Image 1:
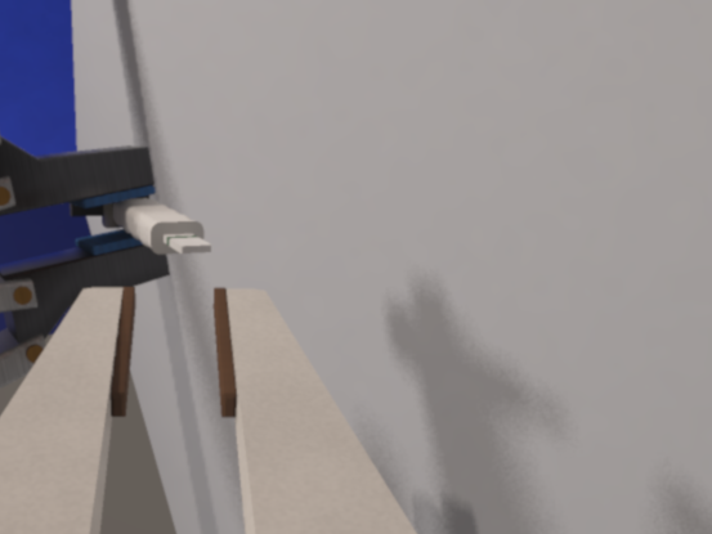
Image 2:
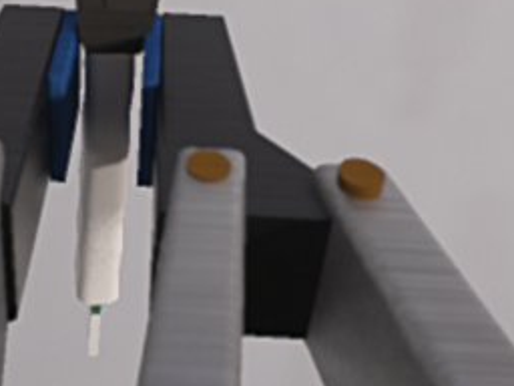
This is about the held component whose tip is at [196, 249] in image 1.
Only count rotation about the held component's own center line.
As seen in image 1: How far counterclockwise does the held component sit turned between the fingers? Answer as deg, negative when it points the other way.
-9
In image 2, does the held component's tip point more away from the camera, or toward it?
away
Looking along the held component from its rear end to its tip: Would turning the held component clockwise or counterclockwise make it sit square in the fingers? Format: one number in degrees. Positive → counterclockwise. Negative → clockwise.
-9
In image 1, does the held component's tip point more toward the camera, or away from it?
toward
